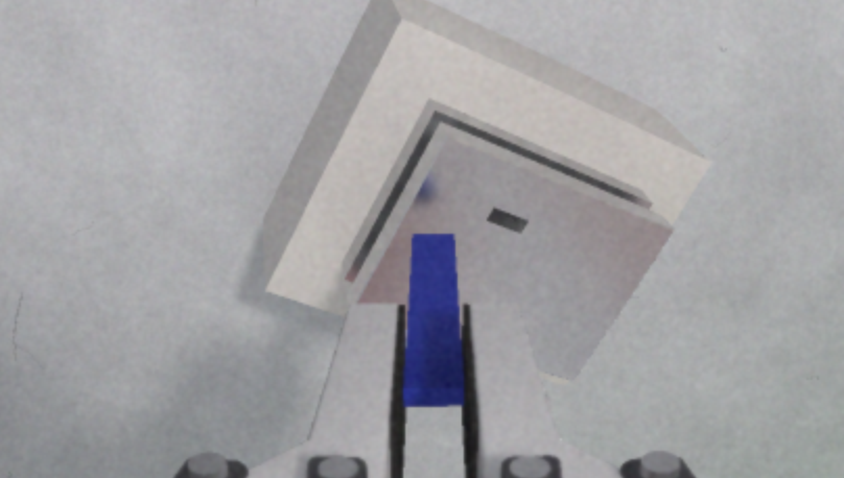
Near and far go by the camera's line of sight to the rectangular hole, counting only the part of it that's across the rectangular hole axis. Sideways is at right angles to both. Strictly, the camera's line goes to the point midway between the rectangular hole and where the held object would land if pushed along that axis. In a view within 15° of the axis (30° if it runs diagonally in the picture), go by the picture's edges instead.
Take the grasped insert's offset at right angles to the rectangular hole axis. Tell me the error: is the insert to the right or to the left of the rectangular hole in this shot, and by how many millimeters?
To the left, 17.4 millimeters

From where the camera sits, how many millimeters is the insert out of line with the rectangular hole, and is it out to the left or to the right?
17.4 mm, to the left

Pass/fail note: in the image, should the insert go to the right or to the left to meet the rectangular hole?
To the right

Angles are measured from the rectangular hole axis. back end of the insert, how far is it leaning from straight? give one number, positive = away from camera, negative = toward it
-12°

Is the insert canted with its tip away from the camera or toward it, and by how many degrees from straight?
Tip away from the camera, 12°

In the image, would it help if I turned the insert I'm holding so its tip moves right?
No

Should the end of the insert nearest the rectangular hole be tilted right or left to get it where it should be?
left

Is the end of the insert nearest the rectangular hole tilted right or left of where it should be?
right

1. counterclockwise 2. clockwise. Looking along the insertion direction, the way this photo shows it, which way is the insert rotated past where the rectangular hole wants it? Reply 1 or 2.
1

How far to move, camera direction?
9.7 mm away from the camera.
